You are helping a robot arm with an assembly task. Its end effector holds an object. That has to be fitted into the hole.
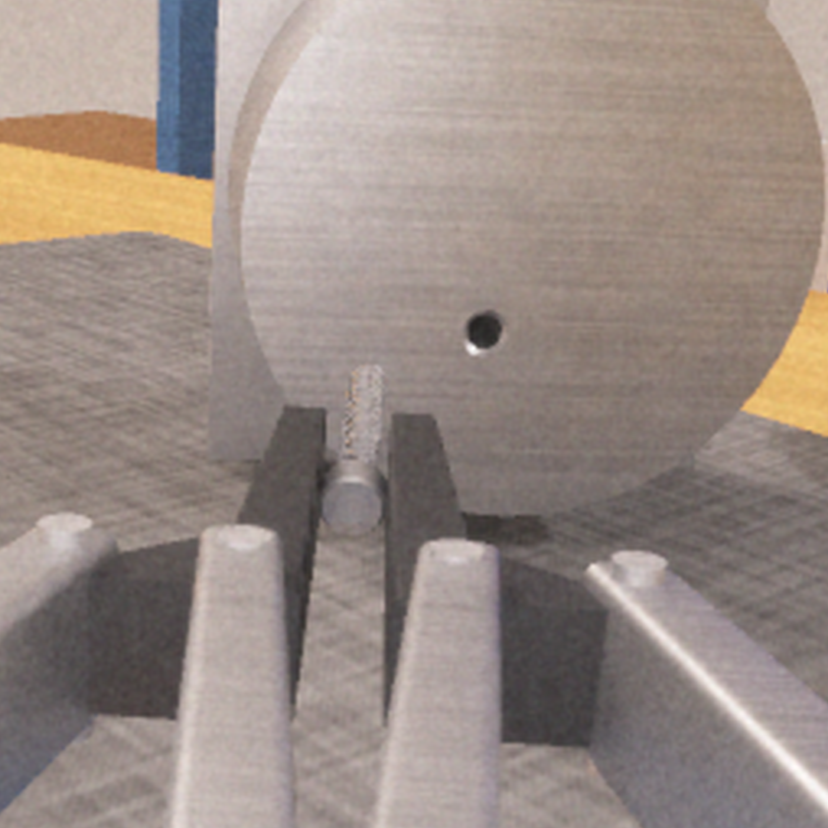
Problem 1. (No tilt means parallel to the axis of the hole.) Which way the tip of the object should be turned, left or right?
It should be turned to the left.
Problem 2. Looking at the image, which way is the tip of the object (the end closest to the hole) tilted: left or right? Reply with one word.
right
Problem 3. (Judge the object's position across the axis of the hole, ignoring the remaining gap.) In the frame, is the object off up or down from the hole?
up
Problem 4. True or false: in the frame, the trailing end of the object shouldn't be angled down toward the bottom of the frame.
True
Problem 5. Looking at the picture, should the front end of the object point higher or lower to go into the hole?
lower
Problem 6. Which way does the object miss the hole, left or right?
left
